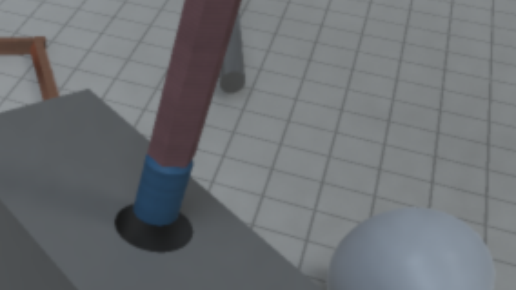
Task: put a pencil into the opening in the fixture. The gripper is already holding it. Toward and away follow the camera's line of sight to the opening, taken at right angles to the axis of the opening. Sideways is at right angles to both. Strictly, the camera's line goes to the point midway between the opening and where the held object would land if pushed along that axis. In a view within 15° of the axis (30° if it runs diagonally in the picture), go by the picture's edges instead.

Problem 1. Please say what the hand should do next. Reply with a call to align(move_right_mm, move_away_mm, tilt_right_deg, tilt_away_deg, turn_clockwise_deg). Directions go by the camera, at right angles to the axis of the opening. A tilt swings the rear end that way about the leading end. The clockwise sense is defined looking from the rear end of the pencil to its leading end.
align(0.3, -1.0, 0, 0, 0)
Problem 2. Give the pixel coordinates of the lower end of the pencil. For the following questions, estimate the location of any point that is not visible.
x=154, y=215
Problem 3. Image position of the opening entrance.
x=153, y=226
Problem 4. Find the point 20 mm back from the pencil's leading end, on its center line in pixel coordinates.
x=184, y=105
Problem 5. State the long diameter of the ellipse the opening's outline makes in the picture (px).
79
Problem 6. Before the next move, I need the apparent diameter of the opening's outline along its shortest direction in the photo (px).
49
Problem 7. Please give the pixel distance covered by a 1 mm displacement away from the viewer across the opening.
3.9
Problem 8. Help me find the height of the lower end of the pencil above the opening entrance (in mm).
1
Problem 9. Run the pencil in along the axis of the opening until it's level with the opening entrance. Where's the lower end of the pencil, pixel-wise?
x=152, y=222
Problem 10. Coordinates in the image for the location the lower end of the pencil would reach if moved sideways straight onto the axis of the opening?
x=155, y=219
